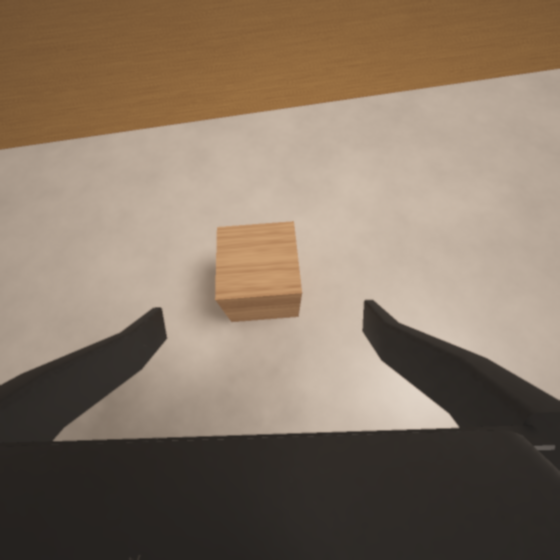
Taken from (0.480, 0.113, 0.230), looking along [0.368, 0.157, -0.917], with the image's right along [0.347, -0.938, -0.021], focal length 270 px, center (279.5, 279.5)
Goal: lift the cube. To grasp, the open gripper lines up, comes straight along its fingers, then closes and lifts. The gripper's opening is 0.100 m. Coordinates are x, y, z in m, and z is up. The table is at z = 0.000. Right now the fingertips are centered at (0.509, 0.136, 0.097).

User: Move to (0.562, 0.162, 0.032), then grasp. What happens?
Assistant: It's held firmly, and lifts cleanly.
